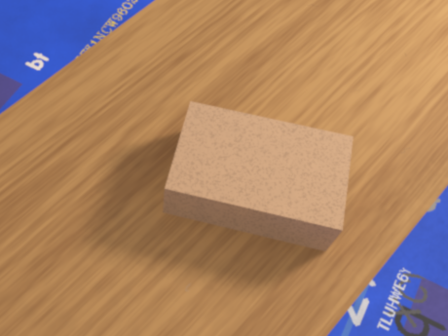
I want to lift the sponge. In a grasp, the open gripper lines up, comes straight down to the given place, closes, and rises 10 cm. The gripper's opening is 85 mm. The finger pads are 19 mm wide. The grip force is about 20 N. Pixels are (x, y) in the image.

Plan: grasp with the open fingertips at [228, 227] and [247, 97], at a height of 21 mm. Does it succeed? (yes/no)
yes
